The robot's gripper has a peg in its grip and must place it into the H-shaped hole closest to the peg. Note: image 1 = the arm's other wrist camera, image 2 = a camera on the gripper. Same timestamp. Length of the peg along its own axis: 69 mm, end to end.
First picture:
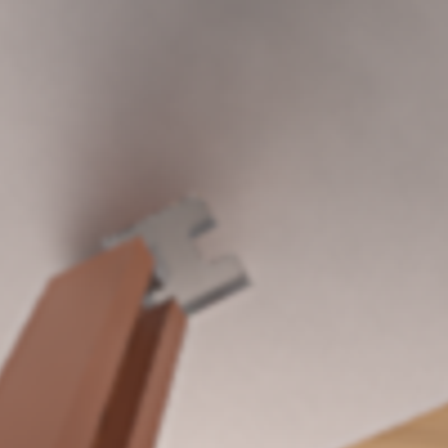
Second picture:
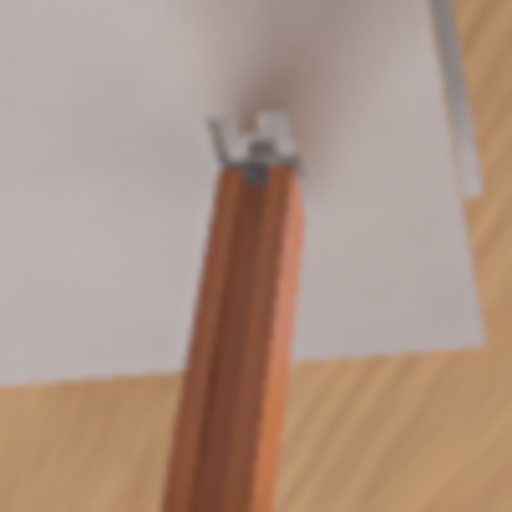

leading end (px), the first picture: [120, 297]
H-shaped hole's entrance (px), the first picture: [177, 262]
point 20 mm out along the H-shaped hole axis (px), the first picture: [149, 358]
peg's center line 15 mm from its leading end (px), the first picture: [91, 370]
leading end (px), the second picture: [263, 192]
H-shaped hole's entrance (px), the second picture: [255, 147]
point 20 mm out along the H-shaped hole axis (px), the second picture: [237, 268]
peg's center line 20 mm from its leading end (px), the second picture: [245, 316]
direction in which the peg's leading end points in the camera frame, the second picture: [0.13, -0.79, 0.60]
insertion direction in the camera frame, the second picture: [0.12, -0.79, 0.61]
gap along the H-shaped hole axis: 1.8 mm
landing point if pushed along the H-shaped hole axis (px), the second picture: [264, 182]
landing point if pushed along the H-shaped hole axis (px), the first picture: [123, 289]
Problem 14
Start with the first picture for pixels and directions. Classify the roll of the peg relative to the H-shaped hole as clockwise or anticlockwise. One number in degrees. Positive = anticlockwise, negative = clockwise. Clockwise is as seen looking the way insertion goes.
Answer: -2.4
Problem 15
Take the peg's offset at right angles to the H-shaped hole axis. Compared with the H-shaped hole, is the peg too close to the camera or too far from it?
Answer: Too far
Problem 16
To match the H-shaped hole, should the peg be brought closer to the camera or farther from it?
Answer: Closer
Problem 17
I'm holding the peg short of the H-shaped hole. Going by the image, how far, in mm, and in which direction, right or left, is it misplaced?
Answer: 3.6 mm, left
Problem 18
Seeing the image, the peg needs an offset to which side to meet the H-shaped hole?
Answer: The right
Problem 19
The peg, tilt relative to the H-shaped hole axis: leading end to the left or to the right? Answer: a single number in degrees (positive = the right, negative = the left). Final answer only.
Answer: 0.4
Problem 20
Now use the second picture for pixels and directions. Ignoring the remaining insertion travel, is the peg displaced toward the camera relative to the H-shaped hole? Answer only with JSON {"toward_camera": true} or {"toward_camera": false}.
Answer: {"toward_camera": false}
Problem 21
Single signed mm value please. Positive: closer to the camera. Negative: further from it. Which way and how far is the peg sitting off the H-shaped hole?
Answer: -5.0
